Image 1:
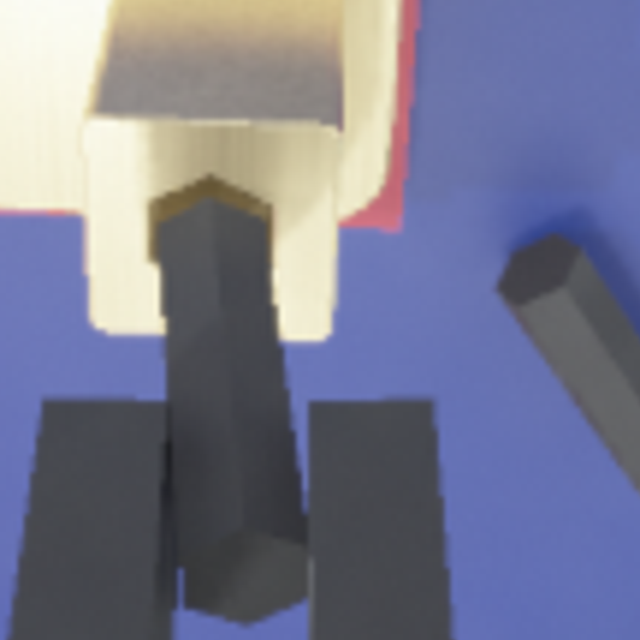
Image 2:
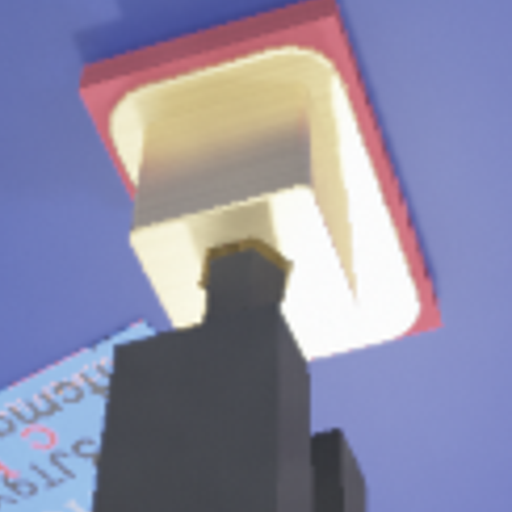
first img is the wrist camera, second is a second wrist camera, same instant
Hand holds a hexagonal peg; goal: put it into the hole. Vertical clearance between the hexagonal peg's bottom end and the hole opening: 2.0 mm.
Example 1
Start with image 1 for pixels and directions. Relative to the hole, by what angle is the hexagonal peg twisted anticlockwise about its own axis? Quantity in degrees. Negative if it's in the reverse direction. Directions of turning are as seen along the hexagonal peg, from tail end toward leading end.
2
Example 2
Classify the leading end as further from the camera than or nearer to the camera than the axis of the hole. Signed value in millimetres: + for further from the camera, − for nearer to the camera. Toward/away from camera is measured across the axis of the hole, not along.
0
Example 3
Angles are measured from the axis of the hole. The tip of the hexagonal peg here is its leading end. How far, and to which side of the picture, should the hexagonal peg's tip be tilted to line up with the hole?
8° to the right
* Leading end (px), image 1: (211, 246)
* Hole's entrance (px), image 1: (210, 235)
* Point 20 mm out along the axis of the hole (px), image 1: (196, 363)
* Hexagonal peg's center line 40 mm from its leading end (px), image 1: (241, 531)
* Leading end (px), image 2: (245, 283)
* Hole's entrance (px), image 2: (246, 275)
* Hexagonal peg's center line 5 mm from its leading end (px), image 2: (243, 302)
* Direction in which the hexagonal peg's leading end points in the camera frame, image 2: [0.02, -0.47, 0.88]
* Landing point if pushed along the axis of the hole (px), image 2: (245, 274)
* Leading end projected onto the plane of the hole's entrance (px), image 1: (212, 234)
